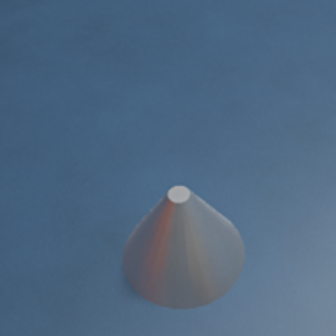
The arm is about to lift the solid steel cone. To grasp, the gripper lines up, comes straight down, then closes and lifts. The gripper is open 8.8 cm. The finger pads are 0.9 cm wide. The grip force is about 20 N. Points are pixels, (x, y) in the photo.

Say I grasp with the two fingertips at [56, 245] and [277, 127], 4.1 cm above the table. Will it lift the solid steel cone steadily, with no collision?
No.
